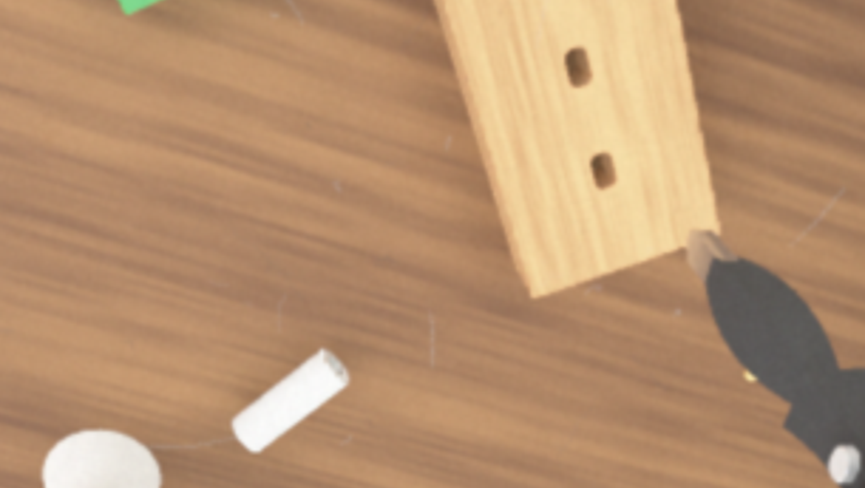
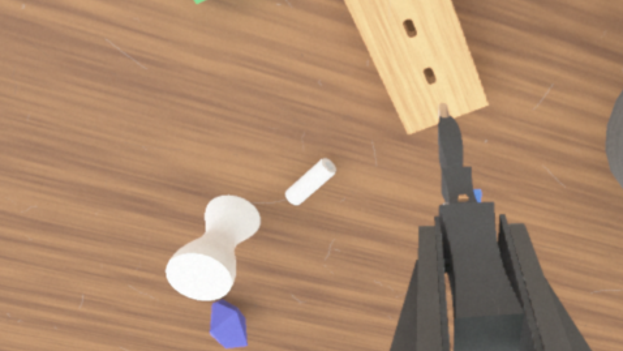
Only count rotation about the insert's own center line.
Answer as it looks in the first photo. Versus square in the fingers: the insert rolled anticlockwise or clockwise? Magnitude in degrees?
0°
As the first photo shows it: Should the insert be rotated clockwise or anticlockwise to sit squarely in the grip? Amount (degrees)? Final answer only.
0°
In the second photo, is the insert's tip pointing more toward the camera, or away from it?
away
